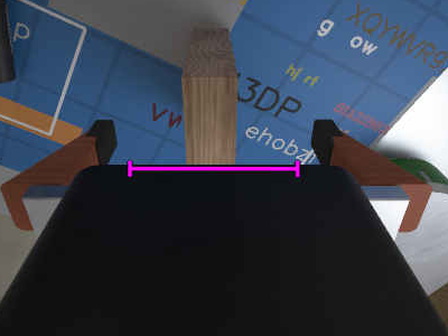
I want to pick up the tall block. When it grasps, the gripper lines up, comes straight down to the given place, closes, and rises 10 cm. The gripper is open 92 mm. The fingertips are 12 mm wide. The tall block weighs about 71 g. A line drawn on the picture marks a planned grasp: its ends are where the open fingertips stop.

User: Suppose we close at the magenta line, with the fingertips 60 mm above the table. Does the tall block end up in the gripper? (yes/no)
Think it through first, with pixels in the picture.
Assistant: Open fingertips: (129, 168) and (297, 168)
Way in: clear.
The fingers overlap it by 16 mm from their tips.
Width at the pads: 22 mm
Once gripped, the pads press on it head-on.
Weight: about 71 g
Center of mass: (211, 102), 30 mm horizontally from the middle of where it's gripped
The pads can hold that.
Answer: yes
